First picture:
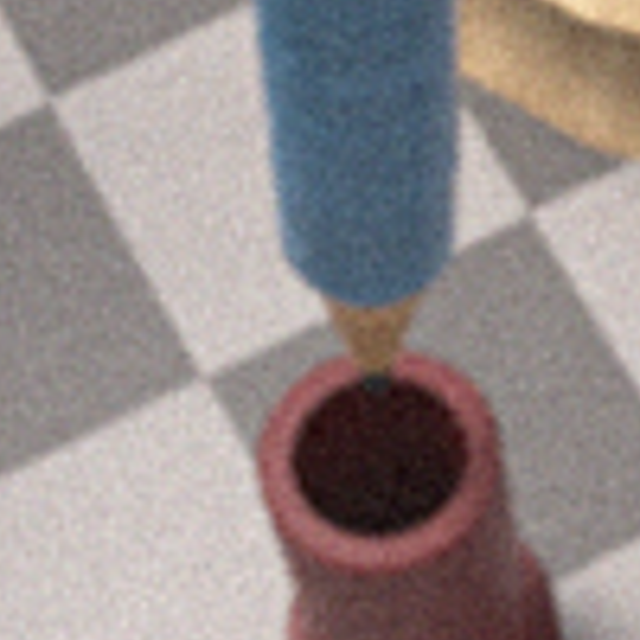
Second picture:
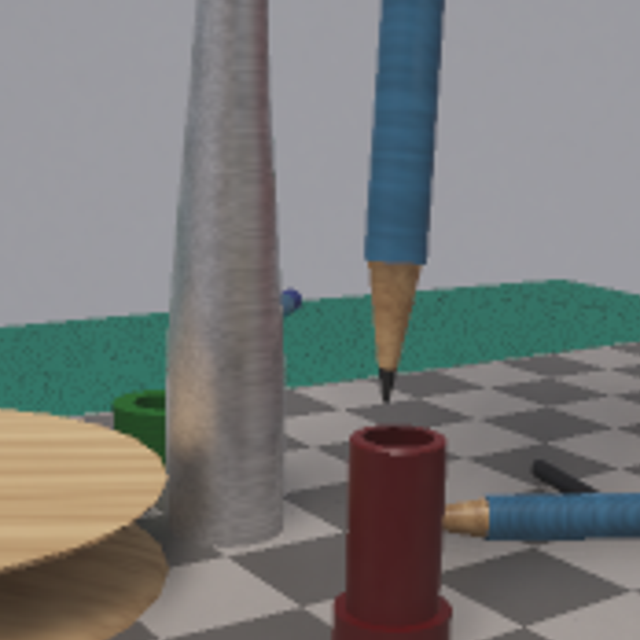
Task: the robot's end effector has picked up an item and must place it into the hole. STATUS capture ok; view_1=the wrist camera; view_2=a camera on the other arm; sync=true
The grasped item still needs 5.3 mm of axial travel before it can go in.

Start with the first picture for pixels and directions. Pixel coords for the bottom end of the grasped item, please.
[376, 386]

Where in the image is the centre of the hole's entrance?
[379, 456]

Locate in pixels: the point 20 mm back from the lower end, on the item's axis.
[368, 237]

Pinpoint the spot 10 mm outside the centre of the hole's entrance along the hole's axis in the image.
[360, 383]

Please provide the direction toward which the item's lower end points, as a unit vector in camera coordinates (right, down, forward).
[-0.04, 0.36, 0.93]

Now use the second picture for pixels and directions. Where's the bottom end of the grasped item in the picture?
[385, 402]

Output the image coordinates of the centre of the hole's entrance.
[398, 437]

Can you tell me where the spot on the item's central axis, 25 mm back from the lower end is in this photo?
[396, 238]

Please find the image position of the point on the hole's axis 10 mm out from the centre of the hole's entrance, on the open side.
[400, 373]

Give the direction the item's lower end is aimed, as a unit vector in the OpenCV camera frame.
[-0.07, 0.99, 0.10]

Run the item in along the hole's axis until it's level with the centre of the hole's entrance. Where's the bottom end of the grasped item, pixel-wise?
[384, 436]

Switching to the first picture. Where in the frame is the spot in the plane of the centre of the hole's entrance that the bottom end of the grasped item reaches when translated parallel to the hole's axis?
[385, 424]

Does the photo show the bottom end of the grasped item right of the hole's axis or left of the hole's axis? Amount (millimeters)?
0.8 mm right

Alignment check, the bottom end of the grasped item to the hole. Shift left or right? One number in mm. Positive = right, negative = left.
-0.8

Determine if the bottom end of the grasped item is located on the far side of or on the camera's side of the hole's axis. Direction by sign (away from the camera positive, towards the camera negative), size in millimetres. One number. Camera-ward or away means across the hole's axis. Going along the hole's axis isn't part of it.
2.0

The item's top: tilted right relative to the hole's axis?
Yes

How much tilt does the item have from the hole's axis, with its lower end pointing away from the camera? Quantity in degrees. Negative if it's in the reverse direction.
4

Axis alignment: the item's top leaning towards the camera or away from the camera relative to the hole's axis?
Towards

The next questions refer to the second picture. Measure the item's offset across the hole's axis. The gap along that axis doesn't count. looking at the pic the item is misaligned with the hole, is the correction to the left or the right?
to the right

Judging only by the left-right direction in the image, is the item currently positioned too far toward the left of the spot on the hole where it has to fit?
Yes
